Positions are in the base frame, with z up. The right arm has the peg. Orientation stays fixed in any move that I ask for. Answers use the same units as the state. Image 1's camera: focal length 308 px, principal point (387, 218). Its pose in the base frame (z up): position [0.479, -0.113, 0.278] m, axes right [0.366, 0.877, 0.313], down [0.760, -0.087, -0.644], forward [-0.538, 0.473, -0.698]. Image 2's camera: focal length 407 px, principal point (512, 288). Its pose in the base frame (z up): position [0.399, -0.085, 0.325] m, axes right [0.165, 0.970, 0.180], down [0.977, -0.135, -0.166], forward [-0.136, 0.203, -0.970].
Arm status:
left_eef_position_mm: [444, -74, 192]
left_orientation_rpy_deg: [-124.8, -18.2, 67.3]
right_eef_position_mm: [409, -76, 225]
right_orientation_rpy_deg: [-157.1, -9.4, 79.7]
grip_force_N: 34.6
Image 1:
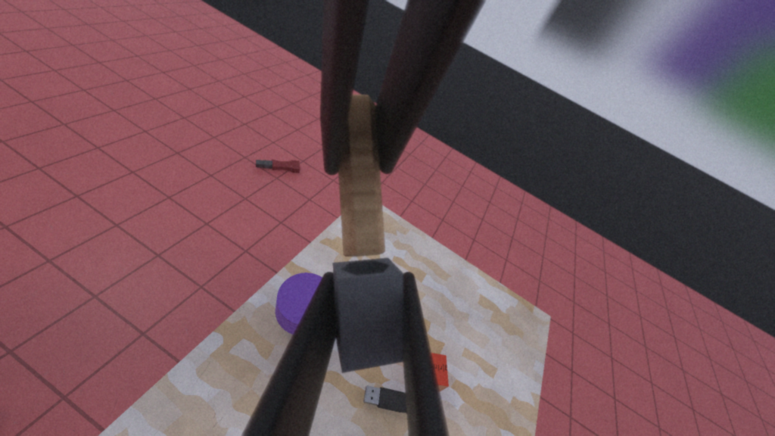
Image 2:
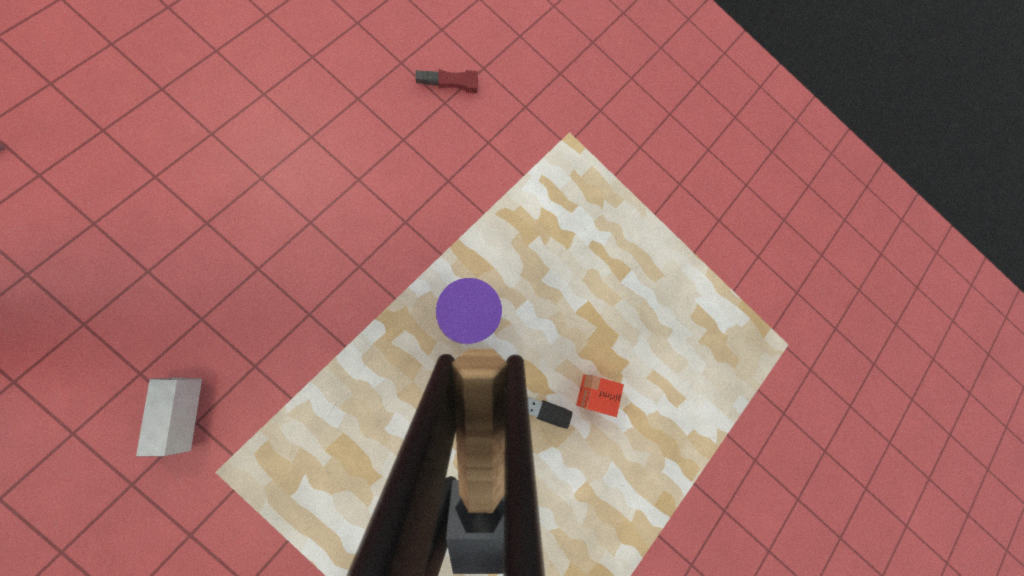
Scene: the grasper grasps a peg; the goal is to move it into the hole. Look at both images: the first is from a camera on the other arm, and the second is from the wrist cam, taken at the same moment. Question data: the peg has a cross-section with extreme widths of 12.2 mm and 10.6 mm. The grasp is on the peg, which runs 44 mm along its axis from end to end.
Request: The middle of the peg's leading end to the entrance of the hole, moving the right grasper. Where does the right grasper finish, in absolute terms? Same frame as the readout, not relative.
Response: [412, -77, 224]

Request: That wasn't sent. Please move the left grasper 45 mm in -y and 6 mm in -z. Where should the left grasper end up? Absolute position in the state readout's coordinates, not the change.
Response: [444, -119, 186]
